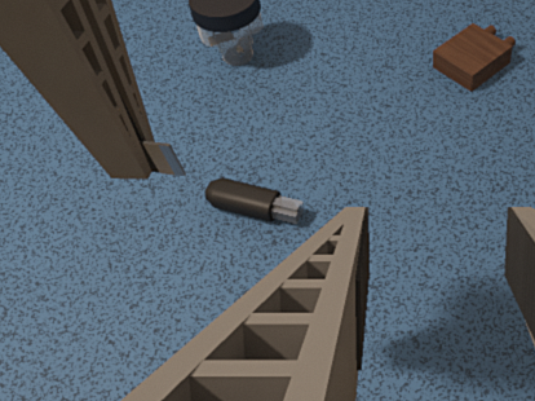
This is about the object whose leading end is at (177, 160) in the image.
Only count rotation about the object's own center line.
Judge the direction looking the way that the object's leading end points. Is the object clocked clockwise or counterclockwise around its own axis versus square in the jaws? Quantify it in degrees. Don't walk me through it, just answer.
5 degrees clockwise
